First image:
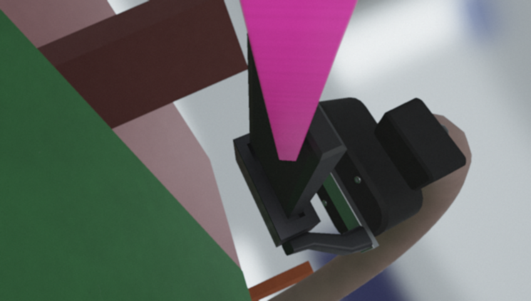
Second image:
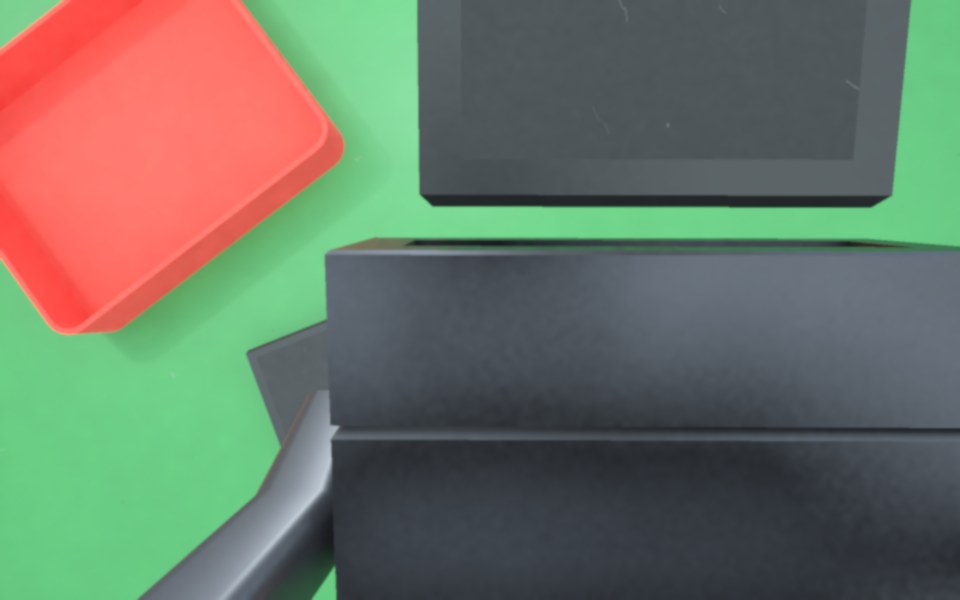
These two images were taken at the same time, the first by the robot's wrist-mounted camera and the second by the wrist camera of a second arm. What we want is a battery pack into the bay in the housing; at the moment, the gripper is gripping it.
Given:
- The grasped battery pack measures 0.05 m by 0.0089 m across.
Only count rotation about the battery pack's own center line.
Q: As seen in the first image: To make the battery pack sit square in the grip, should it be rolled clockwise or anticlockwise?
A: Clockwise

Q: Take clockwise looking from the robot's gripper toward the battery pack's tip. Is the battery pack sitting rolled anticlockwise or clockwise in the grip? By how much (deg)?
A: 30 degrees anticlockwise
